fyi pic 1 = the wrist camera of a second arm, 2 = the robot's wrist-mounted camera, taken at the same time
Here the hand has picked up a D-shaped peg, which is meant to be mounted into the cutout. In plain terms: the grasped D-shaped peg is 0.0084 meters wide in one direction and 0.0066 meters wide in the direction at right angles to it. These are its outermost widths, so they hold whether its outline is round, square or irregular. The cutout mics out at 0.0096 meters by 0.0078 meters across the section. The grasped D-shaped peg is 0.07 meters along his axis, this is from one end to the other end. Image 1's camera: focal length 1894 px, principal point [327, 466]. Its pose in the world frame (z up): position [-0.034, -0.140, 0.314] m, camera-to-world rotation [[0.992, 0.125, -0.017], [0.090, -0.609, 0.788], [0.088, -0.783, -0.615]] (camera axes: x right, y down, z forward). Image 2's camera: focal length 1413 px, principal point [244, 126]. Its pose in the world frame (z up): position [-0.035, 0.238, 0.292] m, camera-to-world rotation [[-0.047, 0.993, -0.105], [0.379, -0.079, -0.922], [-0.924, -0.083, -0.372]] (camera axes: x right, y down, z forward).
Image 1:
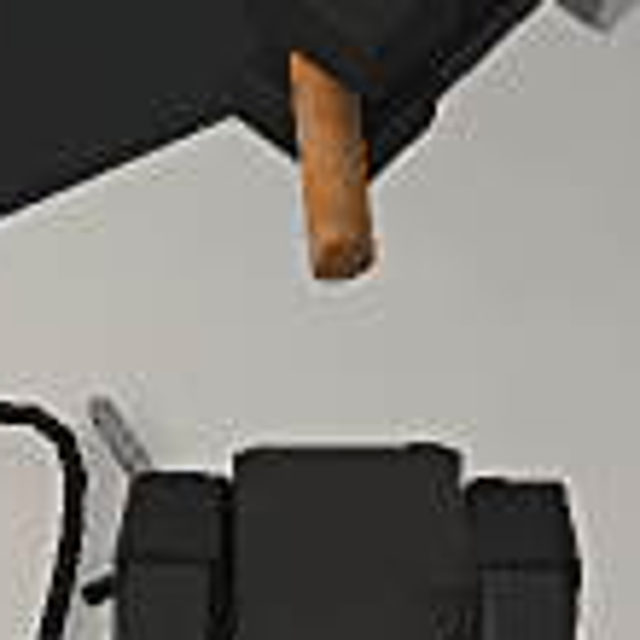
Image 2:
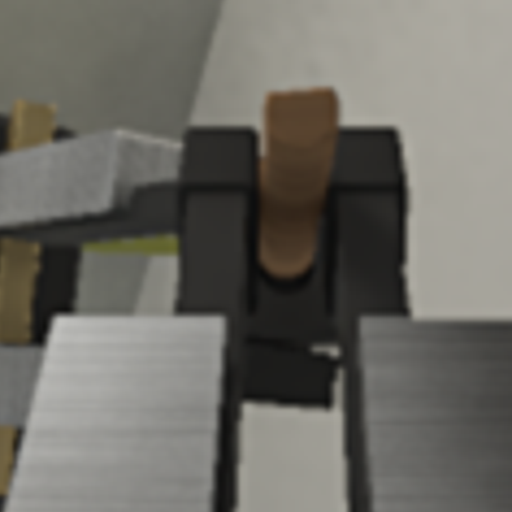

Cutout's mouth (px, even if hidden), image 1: [330, 489]
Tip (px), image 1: [338, 262]
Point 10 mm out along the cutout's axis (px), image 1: [326, 404]
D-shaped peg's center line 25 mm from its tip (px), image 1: [319, 85]
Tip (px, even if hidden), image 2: [285, 249]
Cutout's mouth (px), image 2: [286, 267]
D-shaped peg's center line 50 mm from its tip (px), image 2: [296, 160]
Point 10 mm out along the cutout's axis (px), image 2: [286, 257]
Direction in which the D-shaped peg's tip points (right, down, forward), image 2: [0.00, 0.30, 0.95]
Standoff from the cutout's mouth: 28 mm
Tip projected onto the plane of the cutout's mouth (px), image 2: [286, 279]
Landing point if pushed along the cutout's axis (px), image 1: [350, 489]
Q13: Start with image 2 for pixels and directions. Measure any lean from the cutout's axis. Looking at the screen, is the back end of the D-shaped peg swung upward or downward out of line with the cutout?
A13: upward
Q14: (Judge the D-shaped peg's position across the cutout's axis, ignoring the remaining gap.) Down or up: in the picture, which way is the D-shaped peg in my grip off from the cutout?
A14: down
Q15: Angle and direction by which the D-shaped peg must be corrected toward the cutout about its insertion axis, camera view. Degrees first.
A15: 8.5° clockwise
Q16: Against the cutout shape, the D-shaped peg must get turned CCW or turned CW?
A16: CW
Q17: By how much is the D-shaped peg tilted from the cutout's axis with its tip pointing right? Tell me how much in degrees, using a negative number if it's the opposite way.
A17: -1.7
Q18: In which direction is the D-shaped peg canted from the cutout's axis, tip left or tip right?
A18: Left
